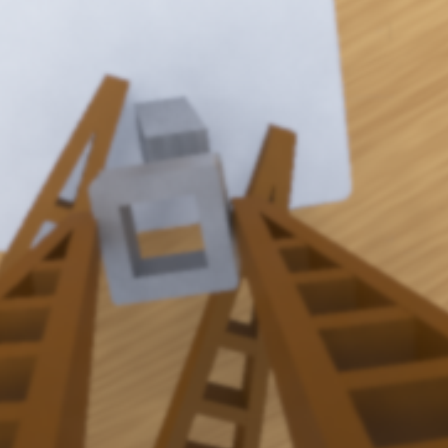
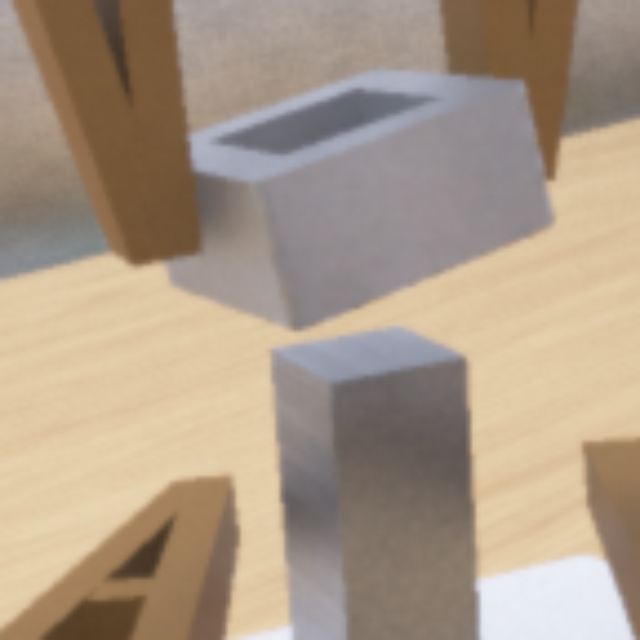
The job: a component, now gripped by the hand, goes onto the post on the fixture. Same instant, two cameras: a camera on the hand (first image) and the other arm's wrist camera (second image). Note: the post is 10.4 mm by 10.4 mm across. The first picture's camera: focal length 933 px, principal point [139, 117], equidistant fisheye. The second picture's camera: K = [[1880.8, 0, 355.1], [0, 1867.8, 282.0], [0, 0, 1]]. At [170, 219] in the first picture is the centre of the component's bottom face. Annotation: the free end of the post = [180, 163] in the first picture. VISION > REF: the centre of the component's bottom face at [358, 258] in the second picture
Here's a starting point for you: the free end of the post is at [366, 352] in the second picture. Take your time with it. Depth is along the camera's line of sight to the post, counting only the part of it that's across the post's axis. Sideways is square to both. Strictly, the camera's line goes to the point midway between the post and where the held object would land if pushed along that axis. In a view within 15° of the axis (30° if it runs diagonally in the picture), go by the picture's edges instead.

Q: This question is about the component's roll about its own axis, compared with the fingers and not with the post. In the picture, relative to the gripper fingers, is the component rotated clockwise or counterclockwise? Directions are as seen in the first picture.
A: It's rotated counterclockwise.
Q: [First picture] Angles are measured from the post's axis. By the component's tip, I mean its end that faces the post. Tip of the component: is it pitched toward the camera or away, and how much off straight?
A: Away, 4°
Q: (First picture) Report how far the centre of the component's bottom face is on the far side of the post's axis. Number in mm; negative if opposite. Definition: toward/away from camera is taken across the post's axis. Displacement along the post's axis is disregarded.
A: 6
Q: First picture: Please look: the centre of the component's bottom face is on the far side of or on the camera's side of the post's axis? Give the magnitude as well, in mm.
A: Far side, 6 mm
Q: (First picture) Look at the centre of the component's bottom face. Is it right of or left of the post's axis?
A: Left
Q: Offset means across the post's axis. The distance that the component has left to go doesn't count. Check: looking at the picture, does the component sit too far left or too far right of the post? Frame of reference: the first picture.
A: Too far left
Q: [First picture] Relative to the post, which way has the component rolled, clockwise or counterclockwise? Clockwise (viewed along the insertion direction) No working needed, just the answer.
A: Counterclockwise
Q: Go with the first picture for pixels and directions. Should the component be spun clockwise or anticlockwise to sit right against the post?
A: clockwise
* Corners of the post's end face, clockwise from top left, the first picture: [144, 137], [207, 128], [214, 188], [153, 197]
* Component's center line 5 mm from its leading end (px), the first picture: [166, 228]
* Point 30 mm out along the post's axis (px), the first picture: [202, 213]
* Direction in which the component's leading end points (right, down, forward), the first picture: [0.14, -0.17, 0.98]
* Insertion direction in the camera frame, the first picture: [-0.06, -0.18, 0.98]
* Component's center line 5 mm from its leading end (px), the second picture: [339, 186]
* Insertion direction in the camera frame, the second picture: [0.06, 0.97, 0.24]
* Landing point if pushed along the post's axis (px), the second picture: [365, 383]
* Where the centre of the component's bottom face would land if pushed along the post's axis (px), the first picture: [165, 204]
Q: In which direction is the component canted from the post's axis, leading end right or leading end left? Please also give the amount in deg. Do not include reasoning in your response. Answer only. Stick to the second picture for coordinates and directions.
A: Right, 11°
